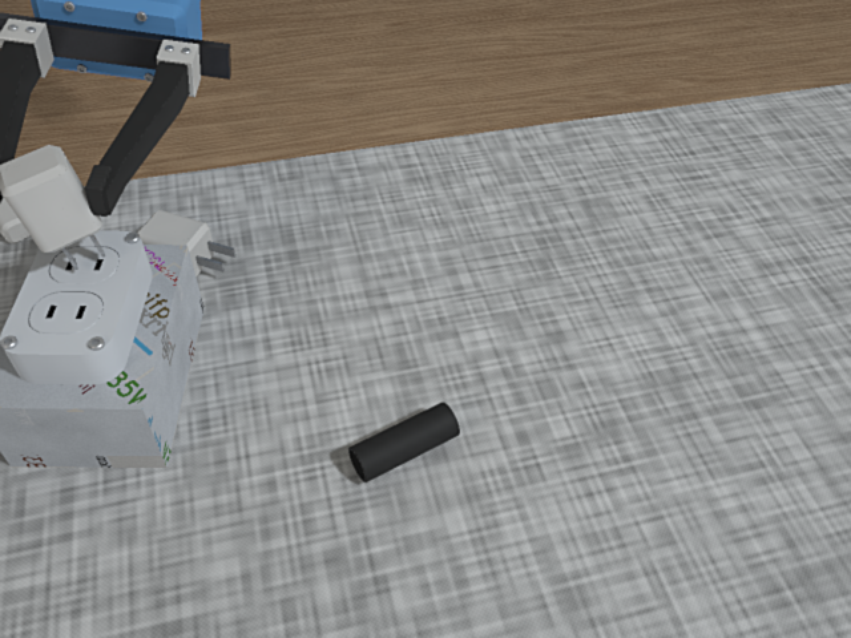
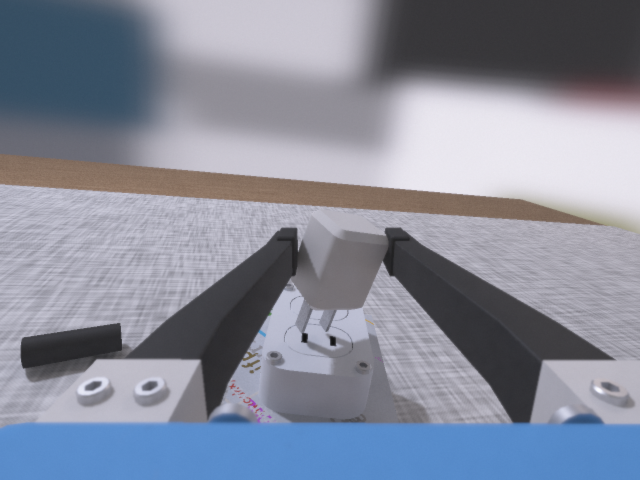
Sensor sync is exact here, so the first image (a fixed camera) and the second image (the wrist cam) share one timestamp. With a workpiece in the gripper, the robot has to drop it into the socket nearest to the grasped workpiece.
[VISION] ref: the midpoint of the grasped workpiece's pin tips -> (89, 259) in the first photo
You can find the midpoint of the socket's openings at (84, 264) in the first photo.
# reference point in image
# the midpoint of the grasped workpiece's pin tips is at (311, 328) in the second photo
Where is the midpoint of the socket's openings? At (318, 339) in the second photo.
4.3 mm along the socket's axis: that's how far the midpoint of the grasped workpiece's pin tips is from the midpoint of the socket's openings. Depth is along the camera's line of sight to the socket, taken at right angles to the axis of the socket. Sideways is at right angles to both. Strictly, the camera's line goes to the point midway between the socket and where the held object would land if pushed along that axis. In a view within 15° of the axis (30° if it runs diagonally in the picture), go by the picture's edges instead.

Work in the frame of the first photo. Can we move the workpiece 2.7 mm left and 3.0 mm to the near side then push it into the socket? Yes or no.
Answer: No. That move goes the wrong way. Tilt the workpiece's tail end 8.7 deg right and 7.8 deg to the near side, pivoting on its lower end. Roll it 29.5 deg clockwise, as seen from its tail end. Move the workpiece 2.7 mm left and 3.0 mm to the far side. Then push it straight in.
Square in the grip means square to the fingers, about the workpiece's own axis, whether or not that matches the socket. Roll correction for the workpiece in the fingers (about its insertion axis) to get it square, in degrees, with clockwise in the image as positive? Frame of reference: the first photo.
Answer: 28.8°
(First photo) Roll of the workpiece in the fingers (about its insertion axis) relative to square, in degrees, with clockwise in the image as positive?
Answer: -28.8°
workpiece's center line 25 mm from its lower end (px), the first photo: (62, 217)
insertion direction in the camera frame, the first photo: [-0.03, 0.66, 0.75]
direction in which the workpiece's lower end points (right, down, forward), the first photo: [0.16, 0.68, 0.71]
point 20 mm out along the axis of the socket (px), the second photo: (324, 299)
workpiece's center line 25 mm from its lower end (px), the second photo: (329, 281)
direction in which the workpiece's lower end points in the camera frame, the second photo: [-0.32, 0.88, 0.34]
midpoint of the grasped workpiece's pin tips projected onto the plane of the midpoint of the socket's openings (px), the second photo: (310, 336)
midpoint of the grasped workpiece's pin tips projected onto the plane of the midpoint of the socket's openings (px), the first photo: (92, 266)
